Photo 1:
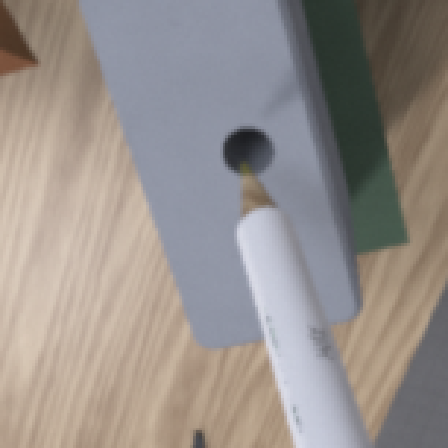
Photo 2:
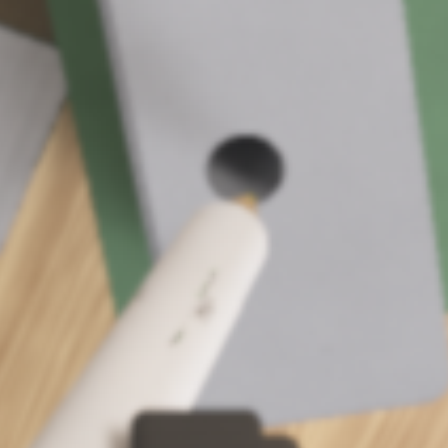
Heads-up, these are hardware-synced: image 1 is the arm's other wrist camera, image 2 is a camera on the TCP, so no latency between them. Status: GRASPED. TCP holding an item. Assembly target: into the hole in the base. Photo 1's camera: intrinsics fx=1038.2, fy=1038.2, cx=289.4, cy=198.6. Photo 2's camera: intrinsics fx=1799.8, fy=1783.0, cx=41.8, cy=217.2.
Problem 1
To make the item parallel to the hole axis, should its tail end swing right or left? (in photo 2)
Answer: Right

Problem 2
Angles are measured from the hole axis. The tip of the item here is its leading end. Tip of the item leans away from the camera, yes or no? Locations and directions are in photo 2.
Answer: Yes

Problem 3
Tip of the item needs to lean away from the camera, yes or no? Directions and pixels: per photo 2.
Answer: No

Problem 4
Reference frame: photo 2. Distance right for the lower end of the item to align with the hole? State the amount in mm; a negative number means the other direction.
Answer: -0.3

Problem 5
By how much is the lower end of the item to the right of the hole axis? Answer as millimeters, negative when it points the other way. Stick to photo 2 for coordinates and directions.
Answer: 0.3
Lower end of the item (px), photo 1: (244, 165)
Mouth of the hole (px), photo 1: (248, 151)
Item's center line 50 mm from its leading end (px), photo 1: (294, 322)
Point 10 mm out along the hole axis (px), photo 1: (246, 171)
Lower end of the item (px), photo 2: (250, 197)
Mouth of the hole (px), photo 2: (245, 170)
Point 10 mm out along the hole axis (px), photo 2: (248, 197)
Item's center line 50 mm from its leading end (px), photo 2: (186, 306)
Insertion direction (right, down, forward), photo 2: [0.06, -0.39, 0.92]
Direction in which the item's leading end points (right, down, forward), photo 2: [0.25, -0.25, 0.94]
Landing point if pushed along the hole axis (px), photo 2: (248, 175)
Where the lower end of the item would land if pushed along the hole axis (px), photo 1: (246, 148)
